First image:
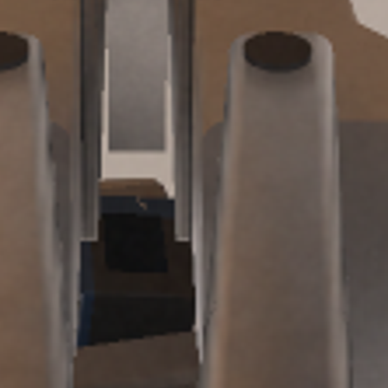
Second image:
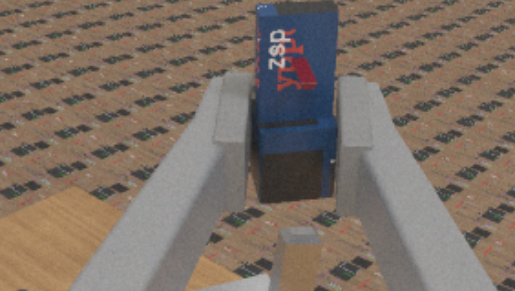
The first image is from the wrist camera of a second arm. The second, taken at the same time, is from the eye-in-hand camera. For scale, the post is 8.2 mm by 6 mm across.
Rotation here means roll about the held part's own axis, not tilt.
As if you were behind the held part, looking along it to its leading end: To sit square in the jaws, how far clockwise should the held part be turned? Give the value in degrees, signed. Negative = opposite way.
+12.7
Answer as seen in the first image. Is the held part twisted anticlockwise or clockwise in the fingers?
Clockwise
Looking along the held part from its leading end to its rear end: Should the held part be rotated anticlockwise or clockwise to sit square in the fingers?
Anticlockwise
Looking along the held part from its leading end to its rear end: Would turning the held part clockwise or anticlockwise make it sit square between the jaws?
Anticlockwise
